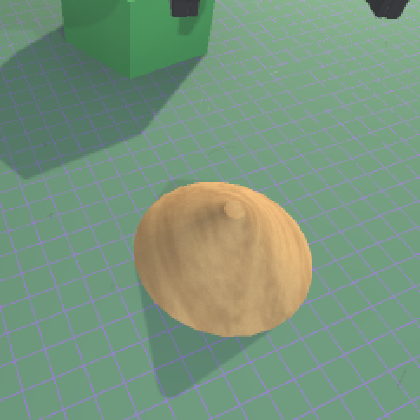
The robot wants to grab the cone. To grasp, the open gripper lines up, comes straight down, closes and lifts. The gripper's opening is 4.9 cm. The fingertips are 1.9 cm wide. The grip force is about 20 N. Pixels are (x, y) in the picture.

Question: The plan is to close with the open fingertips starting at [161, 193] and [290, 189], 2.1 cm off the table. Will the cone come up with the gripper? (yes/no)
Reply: no
